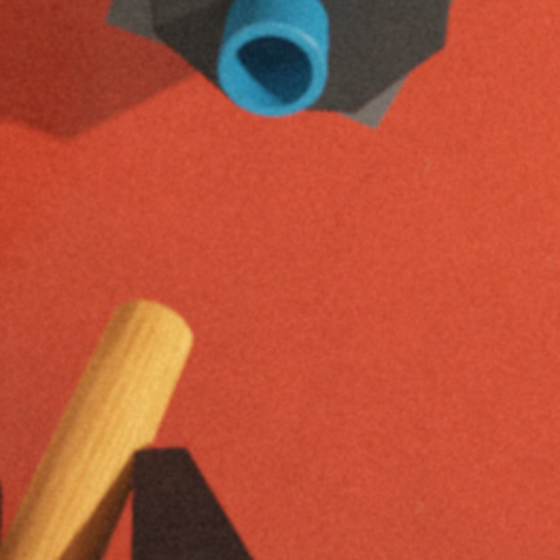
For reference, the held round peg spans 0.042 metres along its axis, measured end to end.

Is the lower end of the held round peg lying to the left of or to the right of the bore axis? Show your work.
Leading end at (154, 325), bore at (271, 72)
Gap along the axis ≈ 44.4 mm
Pushed straight in, it lands at (197, 132)
Its miss has a component of 61.8 px to the left
Scale that way ≈ 6.57 px/mm
Offset = 61.8 / 6.57 = 9.4 mm
Answer: left
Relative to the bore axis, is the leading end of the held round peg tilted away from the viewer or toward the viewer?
toward
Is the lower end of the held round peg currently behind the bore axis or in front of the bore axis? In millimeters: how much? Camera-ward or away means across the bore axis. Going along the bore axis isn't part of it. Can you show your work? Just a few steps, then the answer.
Leading end at (154, 325), bore at (271, 72)
Gap along the axis ≈ 44.4 mm
Pushed straight in, it lands at (197, 132)
Its miss has a component of 72.8 px away from the viewer
Scale that way ≈ 5.57 px/mm
Offset = 72.8 / 5.57 = 13.1 mm
Answer: behind, 13.1 mm
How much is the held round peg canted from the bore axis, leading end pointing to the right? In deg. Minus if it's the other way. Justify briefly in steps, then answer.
Leading end at (154, 325)
30 mm back along its center line: (65, 523)
If it were straight, that would be at (112, 521)
The difference has a component of 48.2 px to the left
At about 9.47 px/mm, that's 48.2 / 9.47 = 5.1 mm
Its tail end leans asin(5.1 / 30) = 10° that way, so its leading end points to the right
Answer: 10
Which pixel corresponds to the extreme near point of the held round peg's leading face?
(156, 302)
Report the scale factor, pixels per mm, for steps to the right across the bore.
6.7
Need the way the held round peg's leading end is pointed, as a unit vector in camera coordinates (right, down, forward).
[0.26, -0.75, 0.61]
